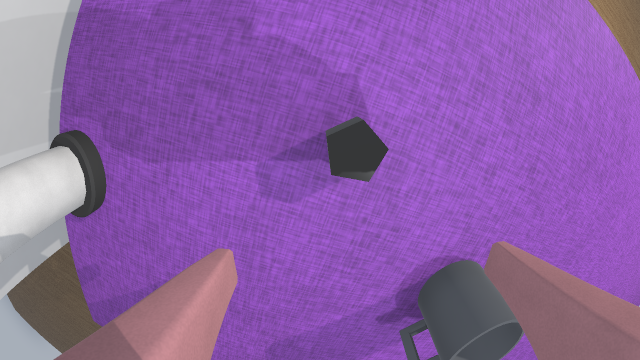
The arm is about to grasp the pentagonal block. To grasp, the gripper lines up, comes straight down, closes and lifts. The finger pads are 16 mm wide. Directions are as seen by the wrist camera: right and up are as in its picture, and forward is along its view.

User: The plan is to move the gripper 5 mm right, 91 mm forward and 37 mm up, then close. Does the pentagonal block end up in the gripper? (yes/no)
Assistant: yes

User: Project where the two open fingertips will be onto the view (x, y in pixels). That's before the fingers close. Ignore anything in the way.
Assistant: (282, 169) and (420, 171)

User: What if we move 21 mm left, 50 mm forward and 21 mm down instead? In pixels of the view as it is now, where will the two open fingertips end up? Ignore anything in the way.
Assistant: (229, 270) and (401, 271)

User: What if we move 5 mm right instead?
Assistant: (247, 266) and (496, 255)

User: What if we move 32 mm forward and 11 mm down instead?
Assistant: (257, 266) and (450, 261)

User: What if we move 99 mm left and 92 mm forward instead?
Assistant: (158, 217) and (275, 224)

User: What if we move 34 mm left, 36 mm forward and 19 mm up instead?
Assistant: (194, 201) and (388, 204)

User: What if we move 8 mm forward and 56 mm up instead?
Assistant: (240, 111) and (479, 120)

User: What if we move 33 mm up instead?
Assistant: (232, 170) and (492, 173)

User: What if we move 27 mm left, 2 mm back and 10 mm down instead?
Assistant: (172, 282) and (429, 289)
